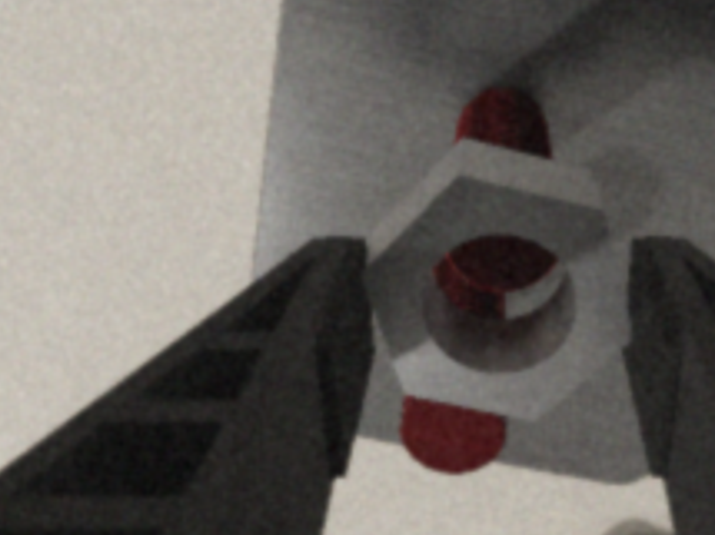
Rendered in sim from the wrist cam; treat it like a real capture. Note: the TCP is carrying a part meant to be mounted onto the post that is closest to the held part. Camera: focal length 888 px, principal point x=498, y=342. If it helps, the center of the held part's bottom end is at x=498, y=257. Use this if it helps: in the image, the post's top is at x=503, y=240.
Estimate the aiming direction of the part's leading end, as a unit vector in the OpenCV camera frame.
[0.00, -0.47, 0.88]
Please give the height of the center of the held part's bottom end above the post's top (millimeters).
7.6
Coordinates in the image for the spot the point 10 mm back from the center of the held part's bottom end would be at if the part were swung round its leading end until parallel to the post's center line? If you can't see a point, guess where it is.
x=498, y=296
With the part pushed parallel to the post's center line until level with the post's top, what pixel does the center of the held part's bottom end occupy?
x=498, y=231
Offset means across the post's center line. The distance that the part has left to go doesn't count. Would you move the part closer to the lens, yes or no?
No
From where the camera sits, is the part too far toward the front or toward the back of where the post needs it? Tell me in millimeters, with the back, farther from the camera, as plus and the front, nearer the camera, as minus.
-1.2 mm
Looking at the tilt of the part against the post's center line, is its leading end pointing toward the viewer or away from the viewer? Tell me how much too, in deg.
2° away
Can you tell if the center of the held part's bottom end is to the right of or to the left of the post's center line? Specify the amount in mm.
0.6 mm left
